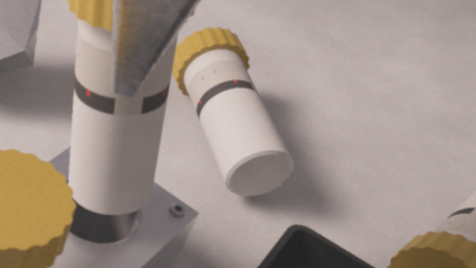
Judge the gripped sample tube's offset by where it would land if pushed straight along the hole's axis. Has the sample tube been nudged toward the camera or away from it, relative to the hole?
Away from it
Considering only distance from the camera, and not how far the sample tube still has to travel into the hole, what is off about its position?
It is too far from the camera
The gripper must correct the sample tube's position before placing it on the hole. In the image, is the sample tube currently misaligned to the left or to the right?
To the right
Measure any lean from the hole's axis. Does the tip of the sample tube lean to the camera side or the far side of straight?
It leans to the camera side, by 4°.
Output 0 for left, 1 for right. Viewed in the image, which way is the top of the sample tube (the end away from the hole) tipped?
0
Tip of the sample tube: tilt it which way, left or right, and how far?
9° to the left
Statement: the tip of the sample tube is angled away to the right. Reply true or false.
true
